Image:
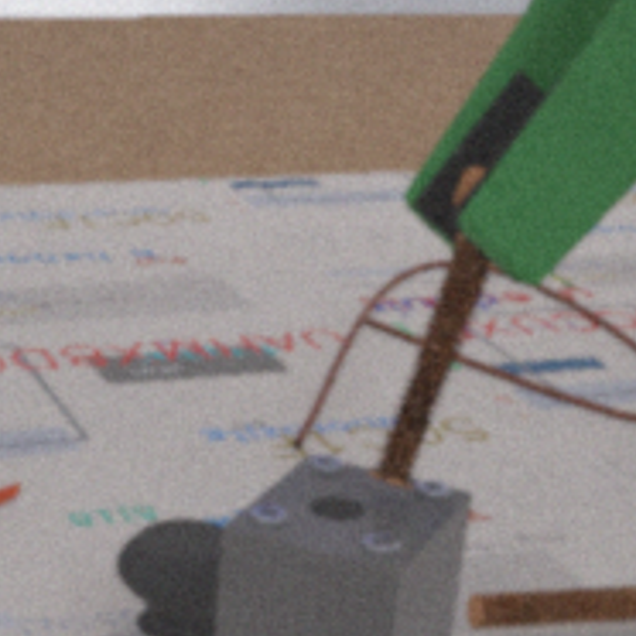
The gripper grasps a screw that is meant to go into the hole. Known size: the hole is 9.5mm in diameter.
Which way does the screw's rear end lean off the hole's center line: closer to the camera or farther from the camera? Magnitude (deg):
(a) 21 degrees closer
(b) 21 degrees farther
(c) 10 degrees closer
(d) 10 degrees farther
b

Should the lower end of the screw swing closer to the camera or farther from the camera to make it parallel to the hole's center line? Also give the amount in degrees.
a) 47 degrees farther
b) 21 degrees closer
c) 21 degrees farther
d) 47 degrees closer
c

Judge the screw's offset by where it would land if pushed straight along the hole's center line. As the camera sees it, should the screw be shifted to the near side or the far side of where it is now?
the near side

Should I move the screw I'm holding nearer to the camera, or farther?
I should move it nearer.

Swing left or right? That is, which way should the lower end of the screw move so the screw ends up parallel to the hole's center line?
Right

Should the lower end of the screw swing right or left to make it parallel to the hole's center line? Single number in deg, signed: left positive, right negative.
-14
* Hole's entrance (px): (337, 508)
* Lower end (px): (389, 482)
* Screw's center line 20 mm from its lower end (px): (432, 367)
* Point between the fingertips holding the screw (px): (464, 244)
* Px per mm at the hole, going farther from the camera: 2.5
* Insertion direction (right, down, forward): [-0.05, 0.87, 0.50]
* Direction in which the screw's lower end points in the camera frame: [-0.33, 0.93, 0.17]
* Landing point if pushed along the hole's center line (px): (387, 497)
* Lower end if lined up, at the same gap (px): (338, 492)
